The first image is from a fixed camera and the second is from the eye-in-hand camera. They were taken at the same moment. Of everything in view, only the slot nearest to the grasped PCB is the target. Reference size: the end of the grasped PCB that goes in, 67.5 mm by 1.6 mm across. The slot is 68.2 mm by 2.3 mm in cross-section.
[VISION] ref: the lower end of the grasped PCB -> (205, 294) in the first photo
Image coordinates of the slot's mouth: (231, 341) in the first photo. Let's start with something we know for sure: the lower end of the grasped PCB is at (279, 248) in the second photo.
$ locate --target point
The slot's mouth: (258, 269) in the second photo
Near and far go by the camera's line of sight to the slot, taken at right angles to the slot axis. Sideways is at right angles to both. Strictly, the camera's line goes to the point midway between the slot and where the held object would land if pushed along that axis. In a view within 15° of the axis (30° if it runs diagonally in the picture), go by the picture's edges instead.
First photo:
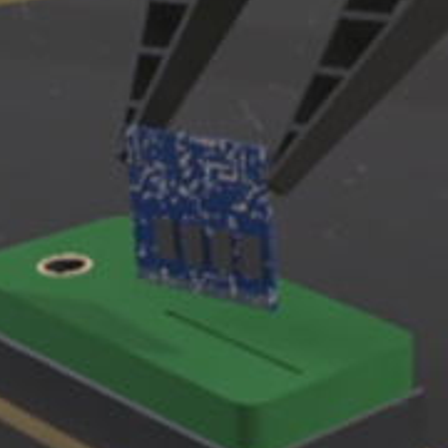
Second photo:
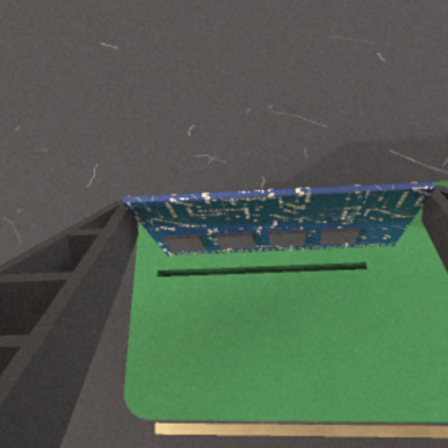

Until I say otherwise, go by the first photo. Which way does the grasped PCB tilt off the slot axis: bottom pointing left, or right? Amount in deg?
Right, 2°
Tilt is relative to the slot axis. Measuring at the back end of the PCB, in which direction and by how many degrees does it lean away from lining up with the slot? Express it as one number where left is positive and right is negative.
+2°
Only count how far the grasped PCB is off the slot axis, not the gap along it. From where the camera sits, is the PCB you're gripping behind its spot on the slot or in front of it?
Behind
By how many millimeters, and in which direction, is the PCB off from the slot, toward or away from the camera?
5.5 mm away from the camera
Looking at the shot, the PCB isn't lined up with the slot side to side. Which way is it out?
Left
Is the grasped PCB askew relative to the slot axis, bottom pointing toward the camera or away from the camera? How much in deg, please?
Toward, 8°
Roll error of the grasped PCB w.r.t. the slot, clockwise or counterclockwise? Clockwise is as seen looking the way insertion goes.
Counterclockwise
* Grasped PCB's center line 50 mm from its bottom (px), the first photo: (193, 142)
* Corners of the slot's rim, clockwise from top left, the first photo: (163, 312), (169, 310), (302, 371), (296, 373)
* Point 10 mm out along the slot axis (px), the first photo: (229, 312)
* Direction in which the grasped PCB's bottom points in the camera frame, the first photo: [0.03, 0.98, 0.21]
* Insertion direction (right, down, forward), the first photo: [-0.03, 0.95, 0.32]
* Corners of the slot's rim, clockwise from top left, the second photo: (159, 270), (364, 262), (365, 269), (158, 277)
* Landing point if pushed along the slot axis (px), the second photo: (285, 261)
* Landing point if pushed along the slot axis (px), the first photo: (207, 335)
